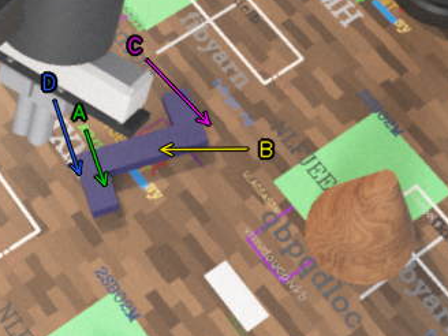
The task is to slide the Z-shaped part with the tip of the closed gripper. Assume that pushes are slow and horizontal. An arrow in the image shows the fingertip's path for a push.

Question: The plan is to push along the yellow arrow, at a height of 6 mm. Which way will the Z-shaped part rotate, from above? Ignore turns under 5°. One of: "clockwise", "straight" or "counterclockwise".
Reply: counterclockwise
